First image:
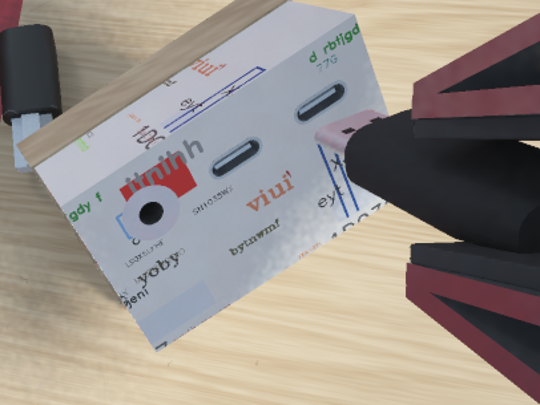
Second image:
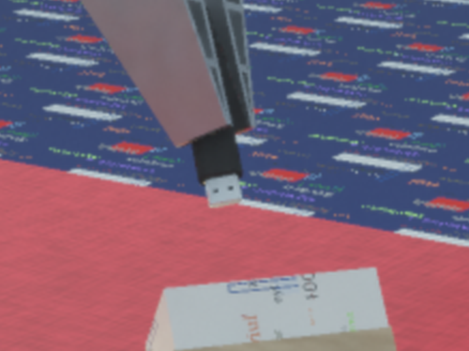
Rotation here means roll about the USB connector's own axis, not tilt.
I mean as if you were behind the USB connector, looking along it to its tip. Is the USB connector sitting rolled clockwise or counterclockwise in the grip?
Counterclockwise
